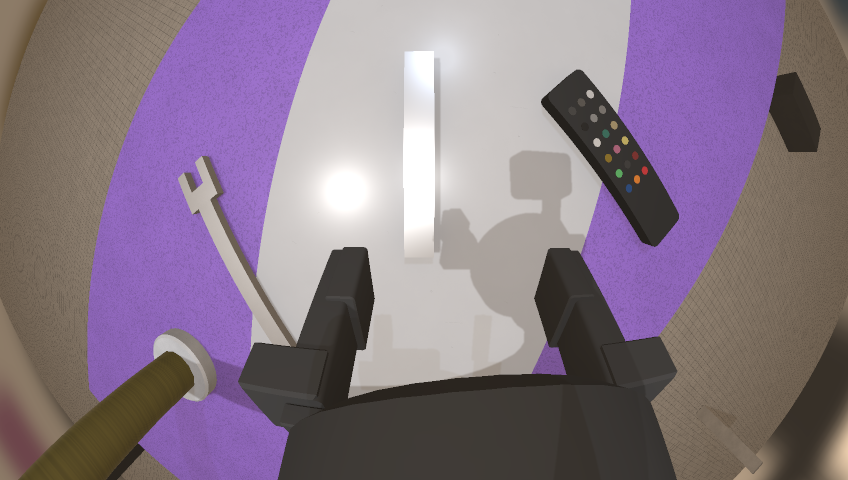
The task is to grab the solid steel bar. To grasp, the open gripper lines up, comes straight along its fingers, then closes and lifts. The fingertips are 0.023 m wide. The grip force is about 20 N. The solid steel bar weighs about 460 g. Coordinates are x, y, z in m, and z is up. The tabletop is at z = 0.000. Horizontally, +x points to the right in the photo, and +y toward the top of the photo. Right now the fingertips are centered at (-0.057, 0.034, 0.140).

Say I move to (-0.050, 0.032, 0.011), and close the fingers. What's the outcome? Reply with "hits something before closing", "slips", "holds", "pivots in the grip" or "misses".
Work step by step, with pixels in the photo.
Open fingertips: (410, 229) and (491, 230)
Their height above the table: 0.011 m
Way in: a finger hits the solid steel bar at (404, 252).
Answer: hits something before closing

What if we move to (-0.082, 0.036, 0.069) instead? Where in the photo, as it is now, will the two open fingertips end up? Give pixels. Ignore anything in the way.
(350, 235) and (456, 236)

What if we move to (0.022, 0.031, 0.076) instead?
(529, 247) and (618, 247)

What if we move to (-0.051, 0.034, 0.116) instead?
(394, 259) and (534, 260)
